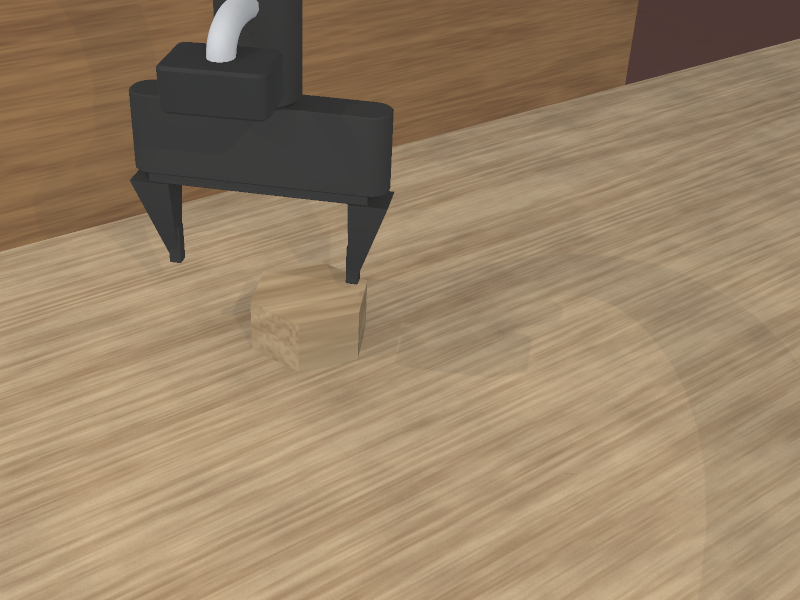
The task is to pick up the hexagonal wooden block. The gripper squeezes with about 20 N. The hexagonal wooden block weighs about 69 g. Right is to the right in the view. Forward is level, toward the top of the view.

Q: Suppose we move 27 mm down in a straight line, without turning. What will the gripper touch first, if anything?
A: The hexagonal wooden block
